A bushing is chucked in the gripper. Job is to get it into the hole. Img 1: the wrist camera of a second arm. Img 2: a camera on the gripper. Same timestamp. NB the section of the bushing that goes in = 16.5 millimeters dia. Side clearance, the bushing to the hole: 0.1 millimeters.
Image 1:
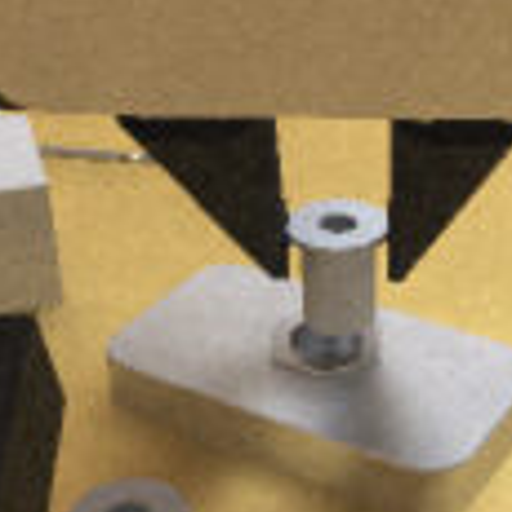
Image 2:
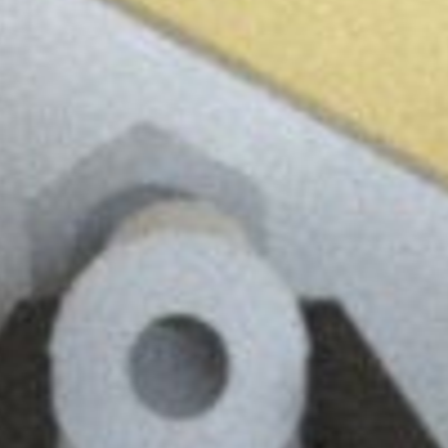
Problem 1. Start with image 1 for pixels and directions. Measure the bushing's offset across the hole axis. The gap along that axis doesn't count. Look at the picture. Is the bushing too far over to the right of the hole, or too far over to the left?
right

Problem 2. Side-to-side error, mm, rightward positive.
3 mm
